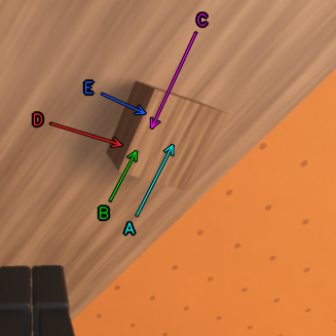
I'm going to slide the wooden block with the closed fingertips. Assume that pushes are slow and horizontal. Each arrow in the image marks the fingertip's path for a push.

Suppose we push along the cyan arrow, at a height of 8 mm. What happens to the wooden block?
It slides, and turns counterclockwise by about 20° (seen from above).
